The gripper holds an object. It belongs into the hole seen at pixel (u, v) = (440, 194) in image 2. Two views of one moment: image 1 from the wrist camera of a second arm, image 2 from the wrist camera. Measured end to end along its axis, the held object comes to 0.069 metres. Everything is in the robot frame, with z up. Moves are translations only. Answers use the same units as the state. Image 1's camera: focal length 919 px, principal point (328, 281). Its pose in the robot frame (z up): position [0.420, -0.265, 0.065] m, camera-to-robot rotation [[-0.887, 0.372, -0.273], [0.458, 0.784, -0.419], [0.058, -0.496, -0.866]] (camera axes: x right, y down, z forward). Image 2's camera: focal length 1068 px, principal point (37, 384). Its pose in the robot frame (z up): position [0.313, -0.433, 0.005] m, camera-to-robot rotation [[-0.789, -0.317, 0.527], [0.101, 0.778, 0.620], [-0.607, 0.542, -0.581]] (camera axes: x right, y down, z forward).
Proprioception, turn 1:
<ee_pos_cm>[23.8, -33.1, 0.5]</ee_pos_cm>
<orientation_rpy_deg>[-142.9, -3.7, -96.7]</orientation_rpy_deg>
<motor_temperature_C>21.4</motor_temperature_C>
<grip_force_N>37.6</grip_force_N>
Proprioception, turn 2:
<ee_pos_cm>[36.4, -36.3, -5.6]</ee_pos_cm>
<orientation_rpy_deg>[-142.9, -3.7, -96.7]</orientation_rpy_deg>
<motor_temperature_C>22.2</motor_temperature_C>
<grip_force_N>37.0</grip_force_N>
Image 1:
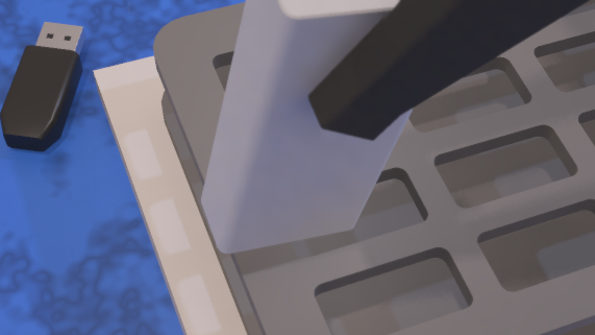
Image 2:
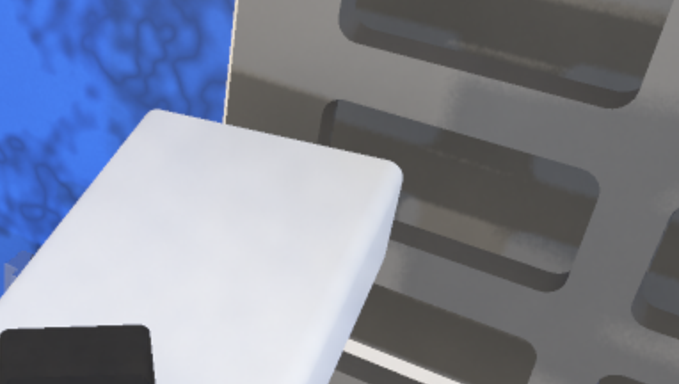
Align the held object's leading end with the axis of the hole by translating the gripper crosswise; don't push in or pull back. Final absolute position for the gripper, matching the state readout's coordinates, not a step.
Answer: [34.5, -36.2, -5.6]

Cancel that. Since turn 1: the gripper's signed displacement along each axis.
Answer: [12.6, -3.2, -6.1]
